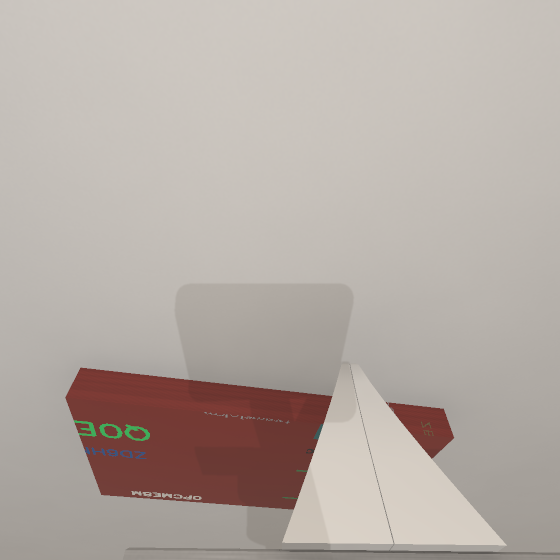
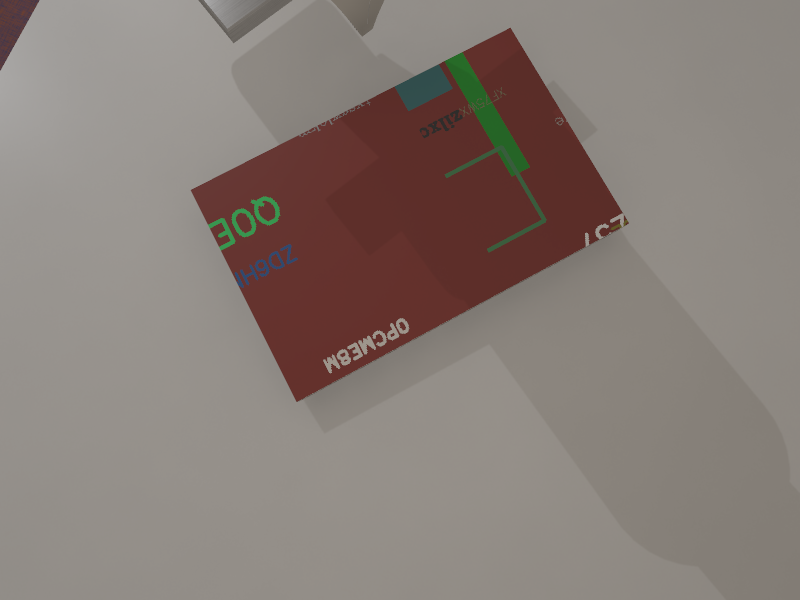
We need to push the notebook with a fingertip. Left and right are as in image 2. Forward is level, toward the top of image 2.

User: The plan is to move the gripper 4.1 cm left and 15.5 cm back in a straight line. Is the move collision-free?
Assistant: No.
